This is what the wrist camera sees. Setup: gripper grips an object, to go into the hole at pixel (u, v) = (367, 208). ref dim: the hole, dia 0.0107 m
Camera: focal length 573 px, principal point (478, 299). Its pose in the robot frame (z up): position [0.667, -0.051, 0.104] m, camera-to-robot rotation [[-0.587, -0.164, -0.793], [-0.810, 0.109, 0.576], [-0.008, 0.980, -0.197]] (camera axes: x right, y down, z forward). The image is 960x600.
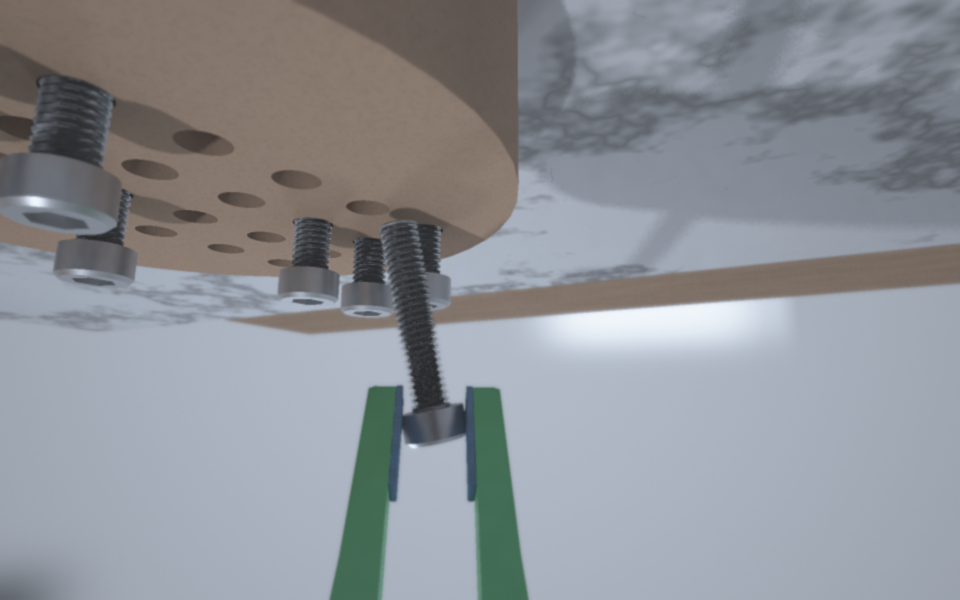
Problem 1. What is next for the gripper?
Tilt the object's back end 12 degrees to the left and 3 degrees nearer to the camera, pivoting on its tip. Move the object 7.5 mm to the left. Then push it straight in.

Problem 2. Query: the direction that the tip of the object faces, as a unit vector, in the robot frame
[0.19, 0.11, -0.98]

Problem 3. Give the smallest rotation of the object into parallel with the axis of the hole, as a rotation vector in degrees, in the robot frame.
[-6, 11, 0]

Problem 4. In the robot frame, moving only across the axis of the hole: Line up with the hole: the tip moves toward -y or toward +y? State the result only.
+y

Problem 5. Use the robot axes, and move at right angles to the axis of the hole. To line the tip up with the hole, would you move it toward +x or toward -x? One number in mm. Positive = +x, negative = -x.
+5.2

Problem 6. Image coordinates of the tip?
(397, 224)

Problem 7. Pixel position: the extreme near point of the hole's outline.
(367, 200)

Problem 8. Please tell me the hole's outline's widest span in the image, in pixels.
44 px

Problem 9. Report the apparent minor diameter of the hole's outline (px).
15 px

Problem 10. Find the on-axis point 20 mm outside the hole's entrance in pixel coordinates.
(364, 286)

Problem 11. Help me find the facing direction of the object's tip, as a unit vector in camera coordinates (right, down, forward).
[-0.19, -0.98, 0.11]

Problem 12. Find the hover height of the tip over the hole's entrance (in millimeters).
3.9 mm

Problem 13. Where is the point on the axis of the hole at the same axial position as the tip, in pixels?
(367, 223)

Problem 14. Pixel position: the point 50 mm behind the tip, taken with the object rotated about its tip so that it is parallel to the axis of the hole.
(390, 430)

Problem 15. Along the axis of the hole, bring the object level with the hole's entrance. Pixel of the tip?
(398, 209)
